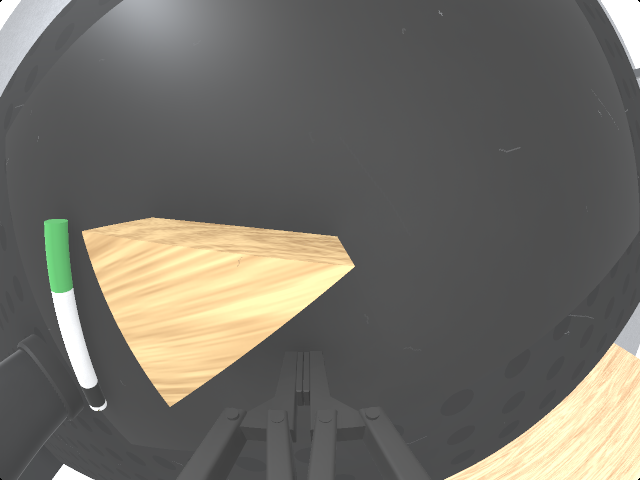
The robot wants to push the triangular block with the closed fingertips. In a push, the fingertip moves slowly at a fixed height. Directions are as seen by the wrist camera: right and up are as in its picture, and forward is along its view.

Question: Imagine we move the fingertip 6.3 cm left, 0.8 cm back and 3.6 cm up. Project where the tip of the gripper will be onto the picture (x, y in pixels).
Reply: (160, 276)

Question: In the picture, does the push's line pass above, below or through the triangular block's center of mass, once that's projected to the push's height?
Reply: Below it

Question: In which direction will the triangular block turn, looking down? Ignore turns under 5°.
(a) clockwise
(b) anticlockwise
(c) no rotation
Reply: a
